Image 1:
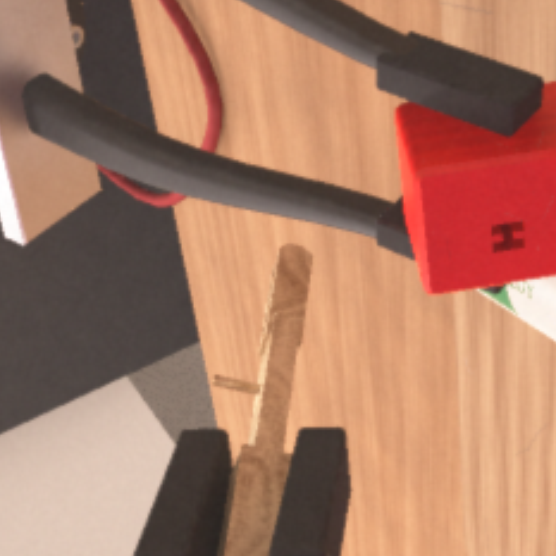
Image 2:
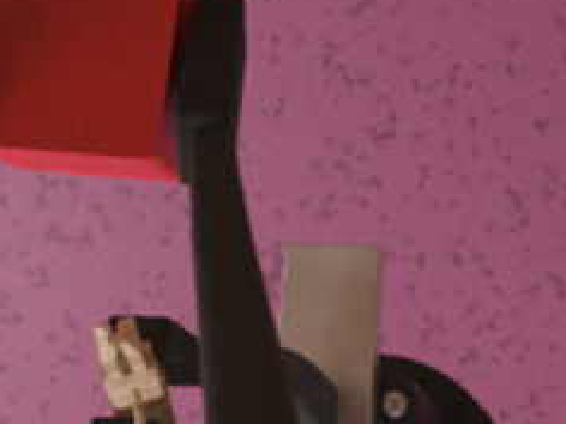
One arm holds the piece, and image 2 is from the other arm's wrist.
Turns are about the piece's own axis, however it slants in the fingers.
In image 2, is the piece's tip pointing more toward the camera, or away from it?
Toward
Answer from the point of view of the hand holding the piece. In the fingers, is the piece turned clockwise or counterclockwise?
Clockwise
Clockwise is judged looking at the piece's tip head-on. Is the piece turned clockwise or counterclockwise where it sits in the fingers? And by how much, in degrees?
Counterclockwise, 21°
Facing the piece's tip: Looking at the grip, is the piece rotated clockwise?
No
